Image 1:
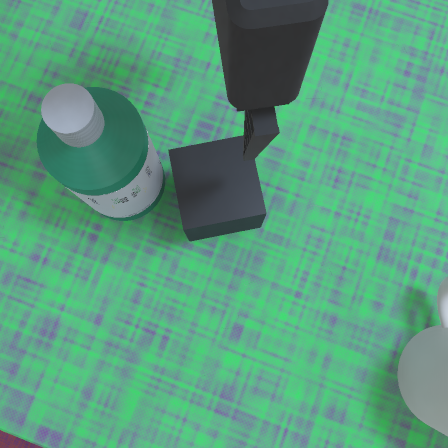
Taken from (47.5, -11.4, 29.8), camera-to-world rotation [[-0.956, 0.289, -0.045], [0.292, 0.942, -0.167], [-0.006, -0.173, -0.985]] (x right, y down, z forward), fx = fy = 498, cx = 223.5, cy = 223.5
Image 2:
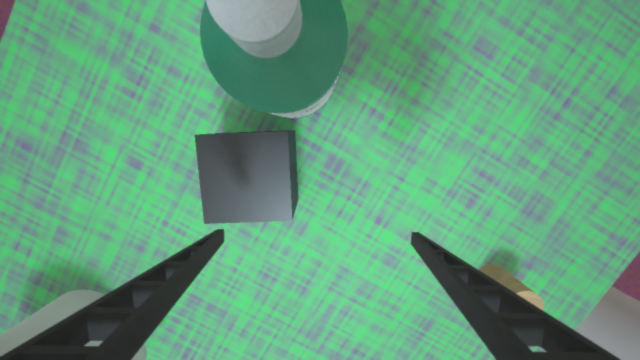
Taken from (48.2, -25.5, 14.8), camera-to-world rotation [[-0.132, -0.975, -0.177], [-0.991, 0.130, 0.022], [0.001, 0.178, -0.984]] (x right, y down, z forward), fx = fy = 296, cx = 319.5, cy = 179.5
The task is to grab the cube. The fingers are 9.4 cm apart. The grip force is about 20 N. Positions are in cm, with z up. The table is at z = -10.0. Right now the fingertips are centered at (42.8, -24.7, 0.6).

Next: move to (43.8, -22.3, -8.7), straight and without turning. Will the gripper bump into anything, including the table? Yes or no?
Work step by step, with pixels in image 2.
Path of the gripper's tip: (317, 236) to (287, 186)
Height above the table: 10.6 cm to 1.3 cm
After 5.0 cm, a finger hits the cube at (227, 199).
Answer: Yes
